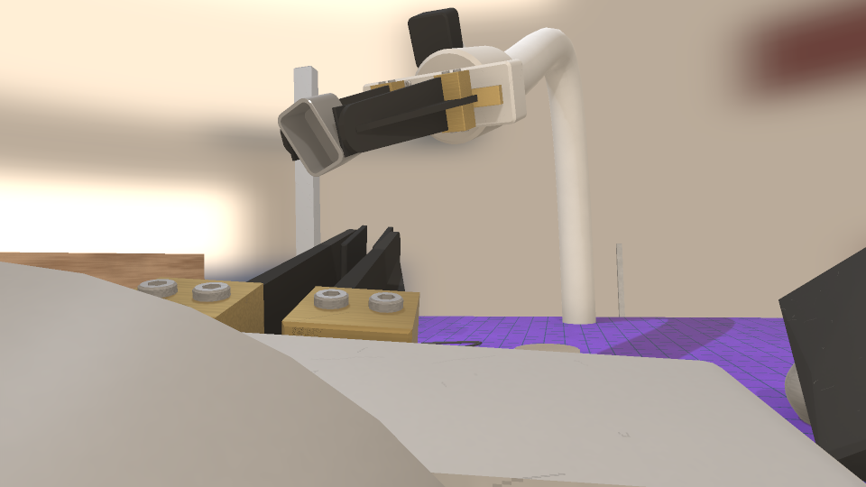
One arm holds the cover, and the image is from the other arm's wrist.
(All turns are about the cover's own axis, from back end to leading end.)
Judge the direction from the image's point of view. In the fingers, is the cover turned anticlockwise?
Yes
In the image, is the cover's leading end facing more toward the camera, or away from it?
Toward
